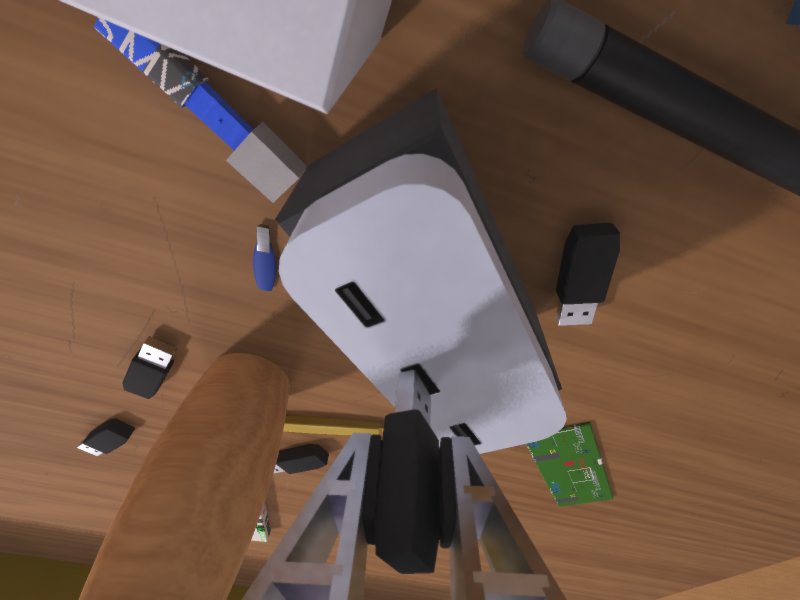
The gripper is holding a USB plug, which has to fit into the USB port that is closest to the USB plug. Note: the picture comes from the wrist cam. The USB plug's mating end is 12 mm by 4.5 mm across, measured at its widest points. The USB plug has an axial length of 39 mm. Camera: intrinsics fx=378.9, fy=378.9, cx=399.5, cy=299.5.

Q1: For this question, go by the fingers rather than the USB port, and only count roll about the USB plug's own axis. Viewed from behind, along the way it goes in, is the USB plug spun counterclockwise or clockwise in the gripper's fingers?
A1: counterclockwise
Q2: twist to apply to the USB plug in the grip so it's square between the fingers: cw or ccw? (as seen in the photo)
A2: cw
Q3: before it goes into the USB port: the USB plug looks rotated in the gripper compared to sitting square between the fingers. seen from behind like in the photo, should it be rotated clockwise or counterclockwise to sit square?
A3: clockwise
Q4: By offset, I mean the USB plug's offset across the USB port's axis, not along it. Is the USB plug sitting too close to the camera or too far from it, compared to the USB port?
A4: Too far
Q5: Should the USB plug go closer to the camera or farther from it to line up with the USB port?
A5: Closer
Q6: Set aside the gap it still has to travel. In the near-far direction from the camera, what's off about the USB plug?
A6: It's too far from the camera.
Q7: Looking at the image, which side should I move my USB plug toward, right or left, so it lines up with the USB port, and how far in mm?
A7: Right, 1.6 mm
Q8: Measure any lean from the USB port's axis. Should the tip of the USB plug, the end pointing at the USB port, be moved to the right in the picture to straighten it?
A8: No
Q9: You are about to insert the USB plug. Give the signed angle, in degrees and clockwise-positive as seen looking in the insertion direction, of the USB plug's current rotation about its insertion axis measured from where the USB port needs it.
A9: +7°
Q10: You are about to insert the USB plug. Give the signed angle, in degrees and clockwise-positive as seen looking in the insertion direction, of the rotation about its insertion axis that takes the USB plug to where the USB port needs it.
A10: -7°
